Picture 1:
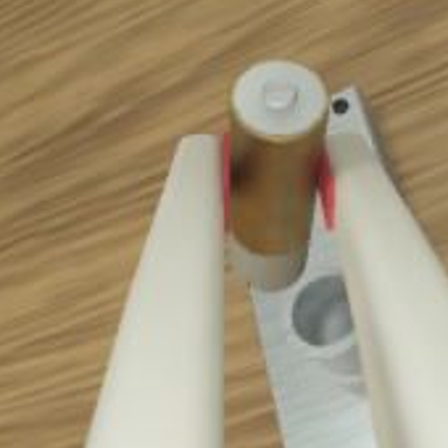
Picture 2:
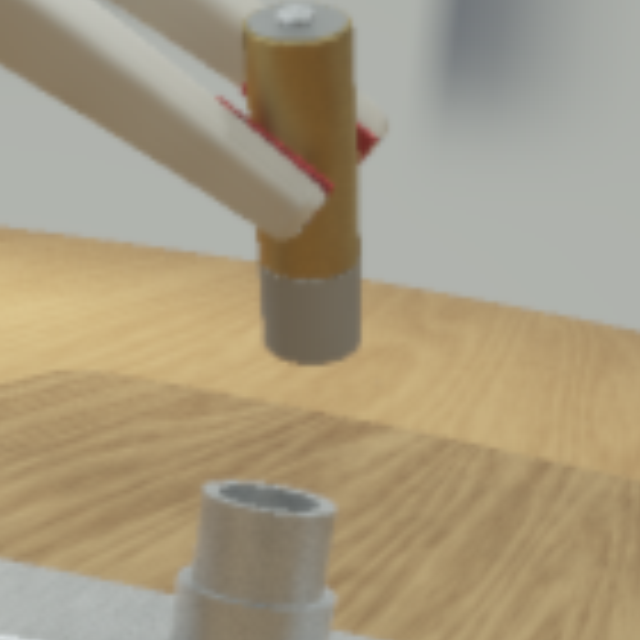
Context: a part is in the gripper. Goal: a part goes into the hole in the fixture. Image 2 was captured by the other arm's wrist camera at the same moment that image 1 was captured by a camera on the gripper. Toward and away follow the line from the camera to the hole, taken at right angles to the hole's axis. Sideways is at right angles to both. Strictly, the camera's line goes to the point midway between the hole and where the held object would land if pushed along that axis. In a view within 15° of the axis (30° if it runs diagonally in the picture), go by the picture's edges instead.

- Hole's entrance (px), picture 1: [325, 310]
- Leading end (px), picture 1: [268, 258]
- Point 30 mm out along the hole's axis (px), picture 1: [260, 258]
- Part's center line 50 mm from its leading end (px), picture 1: [279, 97]
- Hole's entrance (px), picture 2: [269, 497]
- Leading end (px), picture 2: [312, 340]
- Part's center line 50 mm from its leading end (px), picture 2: [296, 20]
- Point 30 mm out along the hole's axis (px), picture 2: [297, 297]
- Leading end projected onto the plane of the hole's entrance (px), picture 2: [289, 500]
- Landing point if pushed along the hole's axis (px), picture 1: [319, 299]
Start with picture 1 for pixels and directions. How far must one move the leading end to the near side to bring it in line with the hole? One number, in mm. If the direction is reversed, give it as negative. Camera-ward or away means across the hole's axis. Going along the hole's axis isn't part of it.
2.8
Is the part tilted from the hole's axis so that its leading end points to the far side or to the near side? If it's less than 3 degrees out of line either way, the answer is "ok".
Far side
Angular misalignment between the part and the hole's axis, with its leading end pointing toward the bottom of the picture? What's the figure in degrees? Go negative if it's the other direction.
22
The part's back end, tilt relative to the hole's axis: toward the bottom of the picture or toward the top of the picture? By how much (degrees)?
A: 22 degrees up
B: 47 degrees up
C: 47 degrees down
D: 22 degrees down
A
